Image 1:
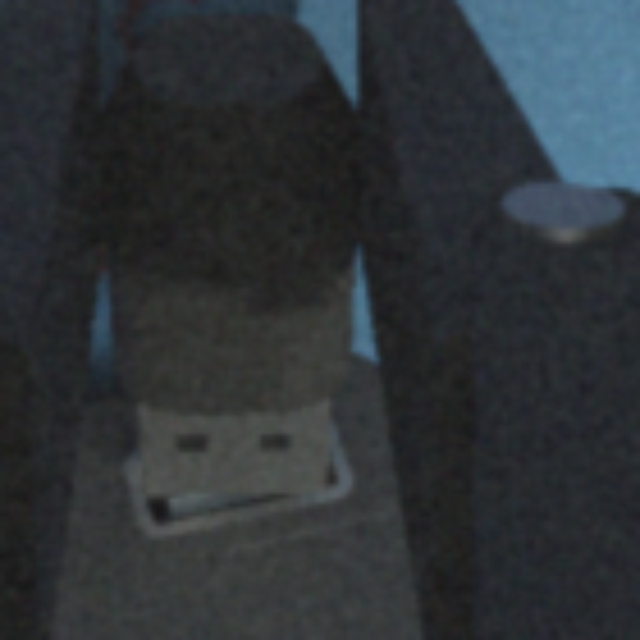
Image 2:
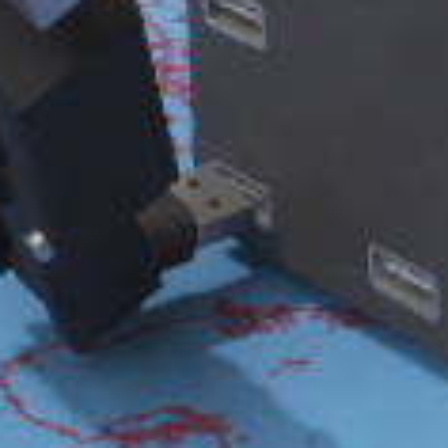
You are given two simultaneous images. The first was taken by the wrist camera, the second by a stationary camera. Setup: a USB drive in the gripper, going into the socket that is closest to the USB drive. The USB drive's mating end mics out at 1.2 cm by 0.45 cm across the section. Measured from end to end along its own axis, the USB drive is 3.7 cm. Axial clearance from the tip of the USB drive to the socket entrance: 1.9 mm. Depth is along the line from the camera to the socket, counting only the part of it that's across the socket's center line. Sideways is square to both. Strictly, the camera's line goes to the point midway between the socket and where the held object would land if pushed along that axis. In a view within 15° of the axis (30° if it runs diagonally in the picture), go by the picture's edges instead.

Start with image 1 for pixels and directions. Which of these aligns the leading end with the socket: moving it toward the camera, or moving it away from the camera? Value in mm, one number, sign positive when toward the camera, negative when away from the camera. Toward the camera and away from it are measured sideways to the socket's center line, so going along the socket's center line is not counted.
-0.8

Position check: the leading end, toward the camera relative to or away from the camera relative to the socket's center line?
toward

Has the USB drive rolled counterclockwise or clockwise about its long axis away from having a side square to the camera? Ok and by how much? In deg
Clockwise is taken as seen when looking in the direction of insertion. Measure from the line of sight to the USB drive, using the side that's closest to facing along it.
0°

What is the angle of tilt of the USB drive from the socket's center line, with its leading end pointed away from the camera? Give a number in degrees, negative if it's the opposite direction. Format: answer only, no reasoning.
0

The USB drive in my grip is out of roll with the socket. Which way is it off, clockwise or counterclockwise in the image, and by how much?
Clockwise, by 13°.

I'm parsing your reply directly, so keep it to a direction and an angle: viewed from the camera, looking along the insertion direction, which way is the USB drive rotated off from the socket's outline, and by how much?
clockwise 13°

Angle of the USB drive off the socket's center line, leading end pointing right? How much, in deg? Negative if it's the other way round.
0

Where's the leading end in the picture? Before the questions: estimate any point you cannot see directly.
(234, 466)

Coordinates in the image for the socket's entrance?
(238, 473)

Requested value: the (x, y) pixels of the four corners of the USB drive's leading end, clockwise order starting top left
(143, 439), (324, 436), (327, 494), (142, 497)

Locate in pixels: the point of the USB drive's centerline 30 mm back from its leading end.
(229, 151)

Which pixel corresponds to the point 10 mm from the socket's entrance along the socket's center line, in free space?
(236, 379)

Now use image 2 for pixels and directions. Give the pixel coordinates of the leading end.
(232, 194)

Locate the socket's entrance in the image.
(240, 194)

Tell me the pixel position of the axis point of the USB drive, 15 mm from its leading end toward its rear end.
(153, 224)

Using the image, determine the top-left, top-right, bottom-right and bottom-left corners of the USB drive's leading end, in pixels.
(209, 161), (258, 204), (255, 229), (205, 185)

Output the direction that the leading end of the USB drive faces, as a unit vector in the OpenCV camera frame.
[0.83, -0.16, 0.54]

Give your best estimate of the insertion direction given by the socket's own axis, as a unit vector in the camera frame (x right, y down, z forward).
[0.83, -0.16, 0.54]

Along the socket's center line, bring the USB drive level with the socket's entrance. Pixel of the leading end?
(242, 191)

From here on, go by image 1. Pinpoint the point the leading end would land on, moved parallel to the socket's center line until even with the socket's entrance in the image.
(234, 483)

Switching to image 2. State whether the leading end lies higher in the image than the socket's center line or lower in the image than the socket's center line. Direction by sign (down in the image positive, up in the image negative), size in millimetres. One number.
-0.4
